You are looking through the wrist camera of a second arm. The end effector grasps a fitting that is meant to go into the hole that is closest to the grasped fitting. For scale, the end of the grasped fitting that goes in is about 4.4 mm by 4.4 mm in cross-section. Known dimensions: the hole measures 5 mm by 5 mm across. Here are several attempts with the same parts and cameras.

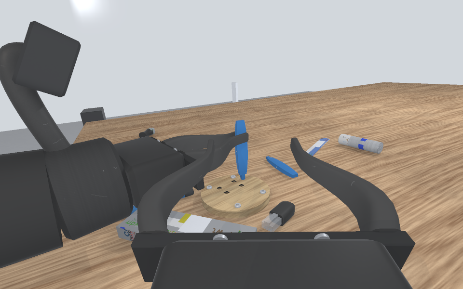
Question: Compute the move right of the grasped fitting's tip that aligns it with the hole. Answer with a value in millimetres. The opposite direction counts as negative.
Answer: -2.0
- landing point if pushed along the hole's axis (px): [243, 184]

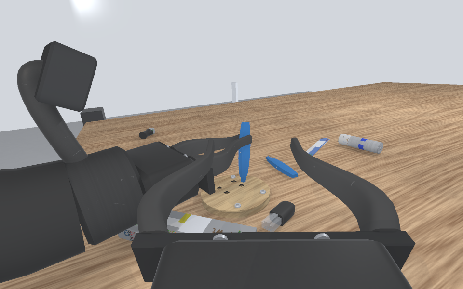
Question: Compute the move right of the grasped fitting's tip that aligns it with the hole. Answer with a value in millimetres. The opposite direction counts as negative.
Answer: -2.3
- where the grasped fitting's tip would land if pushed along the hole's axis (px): [243, 184]

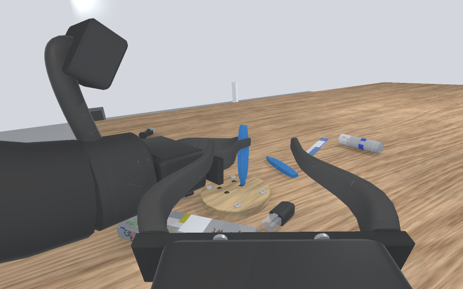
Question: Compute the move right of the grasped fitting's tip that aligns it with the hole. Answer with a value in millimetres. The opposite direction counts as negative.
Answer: -1.6
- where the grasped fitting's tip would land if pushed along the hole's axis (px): [242, 186]

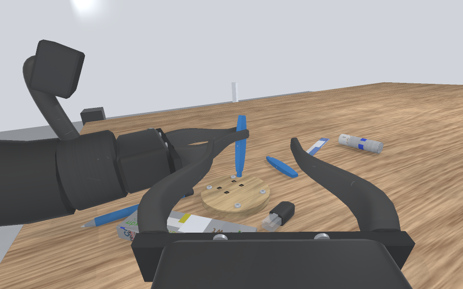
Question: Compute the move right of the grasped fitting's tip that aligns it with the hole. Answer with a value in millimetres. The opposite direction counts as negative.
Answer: 2.2
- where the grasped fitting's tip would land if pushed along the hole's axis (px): [239, 186]

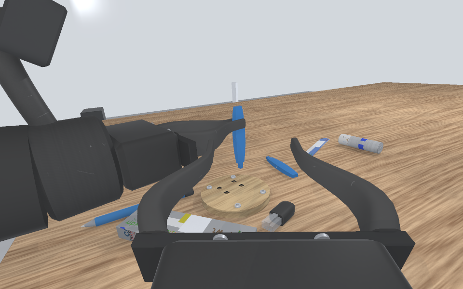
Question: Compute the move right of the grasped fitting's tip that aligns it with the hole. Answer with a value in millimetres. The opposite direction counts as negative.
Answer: 0.0
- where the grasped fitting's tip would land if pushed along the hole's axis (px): [241, 185]

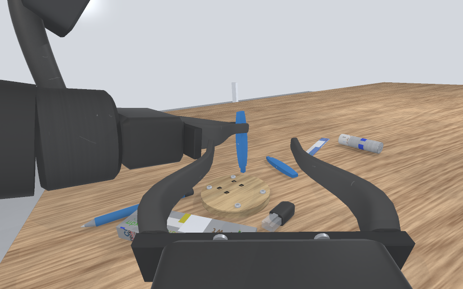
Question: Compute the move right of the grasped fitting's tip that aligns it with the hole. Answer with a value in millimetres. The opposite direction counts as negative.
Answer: -2.8
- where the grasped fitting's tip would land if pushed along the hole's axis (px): [243, 185]

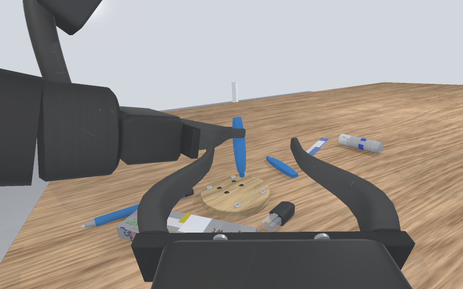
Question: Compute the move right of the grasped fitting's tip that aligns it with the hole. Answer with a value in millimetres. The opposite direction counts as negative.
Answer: -1.3
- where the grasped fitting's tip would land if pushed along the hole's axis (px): [242, 184]

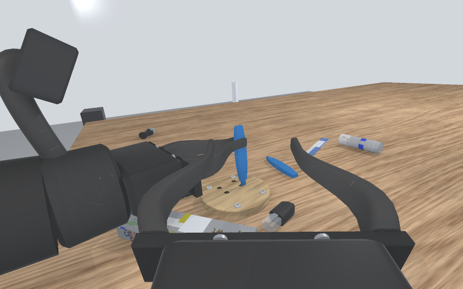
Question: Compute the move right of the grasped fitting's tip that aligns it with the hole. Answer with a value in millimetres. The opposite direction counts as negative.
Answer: -2.4
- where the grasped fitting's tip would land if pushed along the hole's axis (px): [243, 186]
